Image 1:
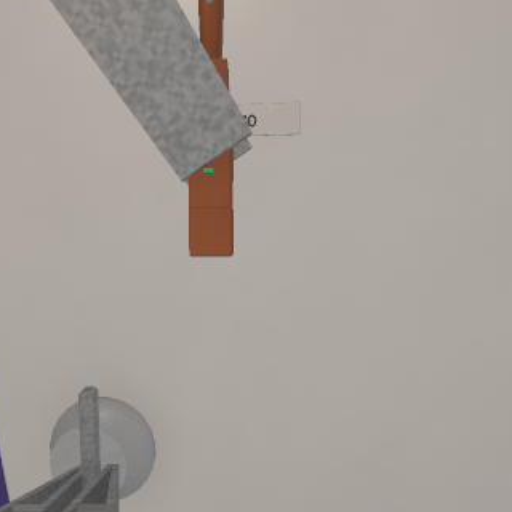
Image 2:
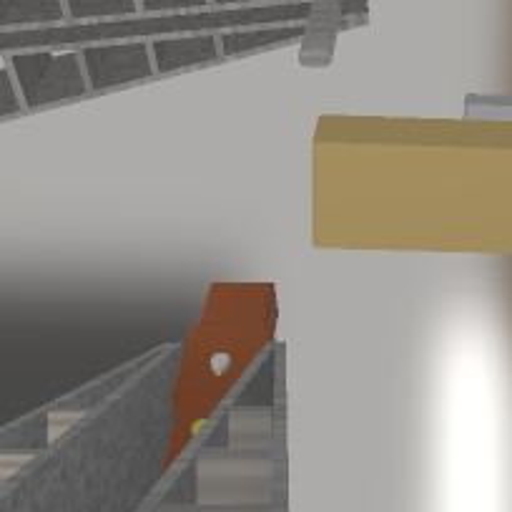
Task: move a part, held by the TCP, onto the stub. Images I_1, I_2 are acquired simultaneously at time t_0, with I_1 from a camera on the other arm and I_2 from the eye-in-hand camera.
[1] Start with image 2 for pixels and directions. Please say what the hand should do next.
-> Shift the part 2.2 mm to the right and 29.8 mm nearer to the camera. Then slide it straight on.

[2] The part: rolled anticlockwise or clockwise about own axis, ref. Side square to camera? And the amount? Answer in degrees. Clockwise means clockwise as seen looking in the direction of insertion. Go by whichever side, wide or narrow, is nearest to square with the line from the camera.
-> anticlockwise, 17°

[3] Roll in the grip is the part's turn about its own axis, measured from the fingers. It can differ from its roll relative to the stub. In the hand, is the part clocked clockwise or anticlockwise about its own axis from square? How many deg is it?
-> 0°
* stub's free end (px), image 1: (88, 388)
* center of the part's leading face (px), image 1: (212, 255)
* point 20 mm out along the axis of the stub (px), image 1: (85, 297)
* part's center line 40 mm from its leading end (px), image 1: (211, 36)
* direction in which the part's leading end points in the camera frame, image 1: [0.00, 0.99, 0.12]
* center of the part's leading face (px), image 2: (245, 297)
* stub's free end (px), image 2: (314, 60)
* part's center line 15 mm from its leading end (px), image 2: (227, 372)
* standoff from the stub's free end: 29.3 mm
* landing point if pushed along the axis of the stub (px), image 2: (273, 183)
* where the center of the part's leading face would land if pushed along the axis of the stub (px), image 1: (213, 403)

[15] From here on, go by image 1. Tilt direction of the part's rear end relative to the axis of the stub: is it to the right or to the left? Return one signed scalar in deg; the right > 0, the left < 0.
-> 0
